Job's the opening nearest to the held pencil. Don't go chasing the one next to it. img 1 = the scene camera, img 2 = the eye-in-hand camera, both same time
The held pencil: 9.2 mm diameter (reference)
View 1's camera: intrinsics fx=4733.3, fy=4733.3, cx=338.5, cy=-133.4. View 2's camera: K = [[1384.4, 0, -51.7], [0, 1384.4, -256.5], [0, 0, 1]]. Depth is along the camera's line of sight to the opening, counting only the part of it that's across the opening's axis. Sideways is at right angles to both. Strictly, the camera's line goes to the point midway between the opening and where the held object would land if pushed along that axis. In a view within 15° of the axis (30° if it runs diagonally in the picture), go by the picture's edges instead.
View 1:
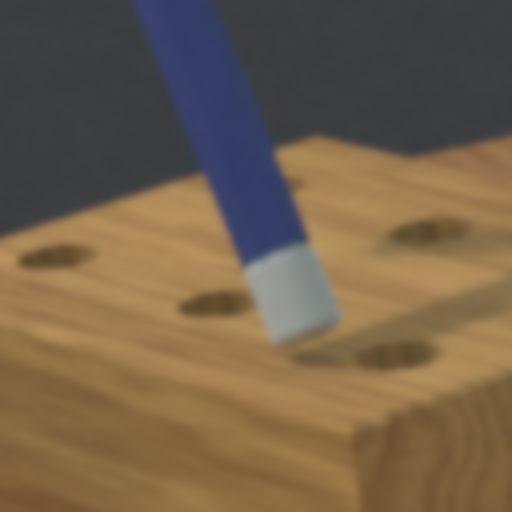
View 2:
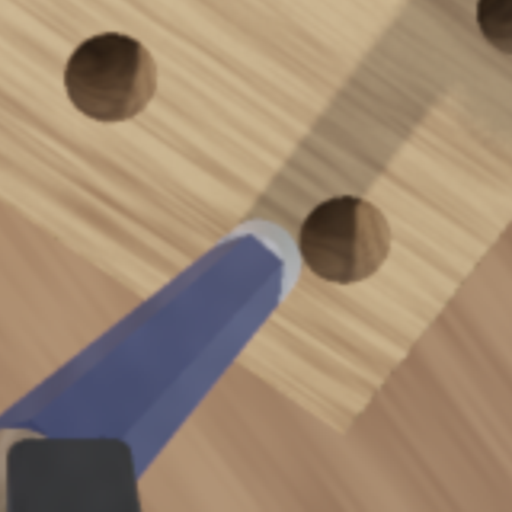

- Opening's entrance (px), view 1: (398, 355)
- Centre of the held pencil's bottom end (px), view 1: (310, 338)
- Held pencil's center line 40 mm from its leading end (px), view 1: (188, 37)
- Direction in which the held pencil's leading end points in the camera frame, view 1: [0.38, 0.91, -0.16]
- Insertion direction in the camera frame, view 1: [0.10, 0.97, 0.22]
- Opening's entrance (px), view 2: (345, 240)
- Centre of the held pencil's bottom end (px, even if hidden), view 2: (262, 258)
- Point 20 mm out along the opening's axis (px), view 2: (397, 326)
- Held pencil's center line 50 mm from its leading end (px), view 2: (166, 353)
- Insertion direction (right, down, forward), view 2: [0.00, -0.11, 0.99]
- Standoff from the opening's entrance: 2.7 mm
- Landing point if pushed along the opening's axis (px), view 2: (257, 247)
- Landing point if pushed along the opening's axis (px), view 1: (313, 359)
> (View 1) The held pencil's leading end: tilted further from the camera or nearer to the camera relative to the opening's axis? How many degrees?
Nearer, 23 degrees
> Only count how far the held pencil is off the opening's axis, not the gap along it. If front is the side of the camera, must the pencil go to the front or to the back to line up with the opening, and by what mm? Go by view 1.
To the front, 2.2 mm.
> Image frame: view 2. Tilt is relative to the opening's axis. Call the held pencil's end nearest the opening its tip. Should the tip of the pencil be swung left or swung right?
It should be swung left.
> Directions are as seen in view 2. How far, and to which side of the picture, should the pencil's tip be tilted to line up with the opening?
12° to the left
